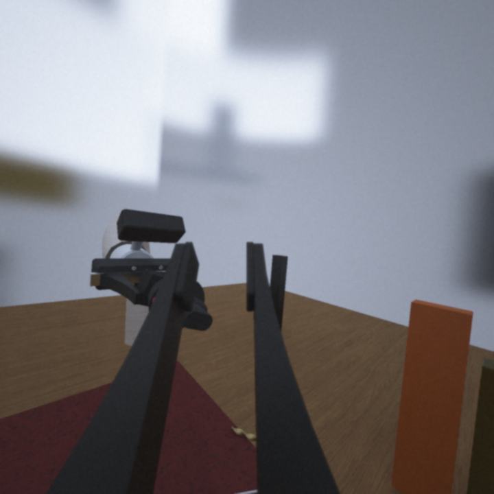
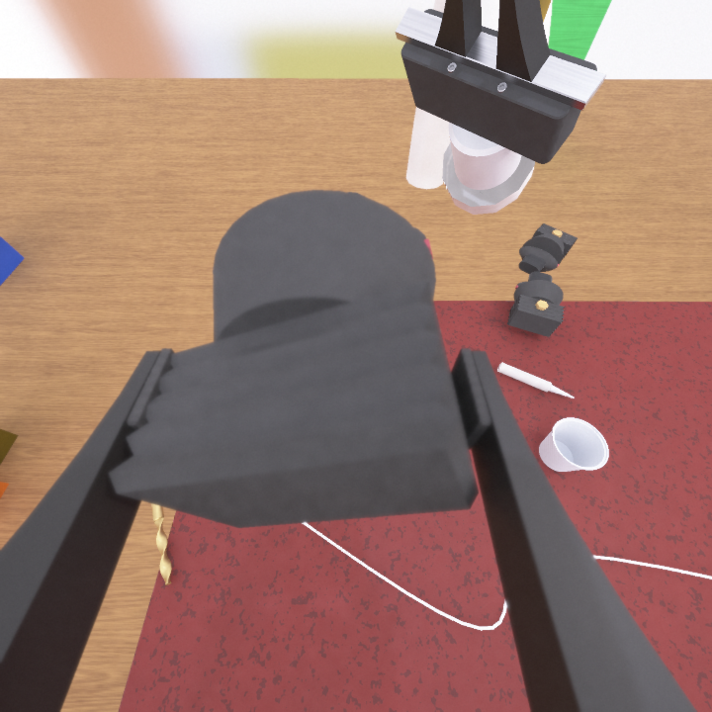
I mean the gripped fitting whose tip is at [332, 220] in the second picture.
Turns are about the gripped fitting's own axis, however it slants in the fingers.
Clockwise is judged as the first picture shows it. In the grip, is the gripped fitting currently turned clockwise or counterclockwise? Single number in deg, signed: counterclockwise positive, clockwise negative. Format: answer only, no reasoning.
-21

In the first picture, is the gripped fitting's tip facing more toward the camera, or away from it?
toward
